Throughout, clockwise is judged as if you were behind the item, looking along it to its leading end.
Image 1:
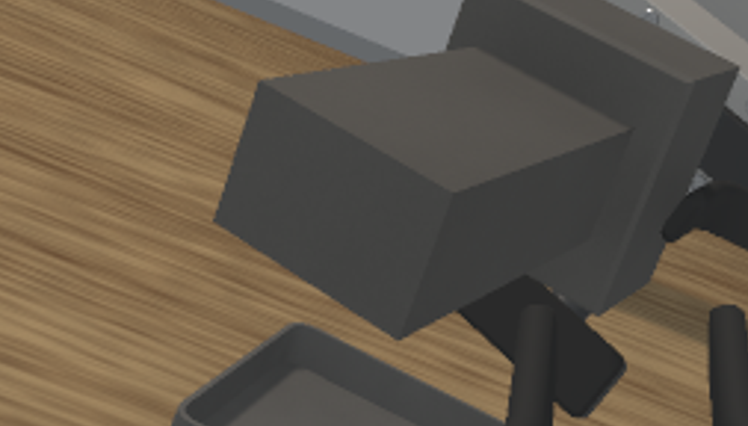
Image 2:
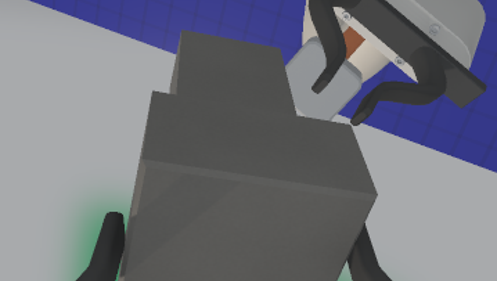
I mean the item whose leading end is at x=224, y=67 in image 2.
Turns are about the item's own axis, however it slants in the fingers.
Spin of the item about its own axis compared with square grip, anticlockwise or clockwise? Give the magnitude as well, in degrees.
Clockwise, 13 deg

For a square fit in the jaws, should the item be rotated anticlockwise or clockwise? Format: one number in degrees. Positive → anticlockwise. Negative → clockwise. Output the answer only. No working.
13

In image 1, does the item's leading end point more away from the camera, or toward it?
Toward
